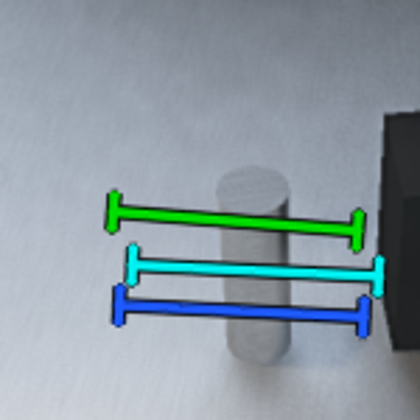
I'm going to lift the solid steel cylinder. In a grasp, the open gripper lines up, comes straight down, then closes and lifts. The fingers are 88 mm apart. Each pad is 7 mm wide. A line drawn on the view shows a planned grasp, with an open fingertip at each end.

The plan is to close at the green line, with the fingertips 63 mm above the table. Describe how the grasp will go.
It's held firmly, and lifts cleanly.
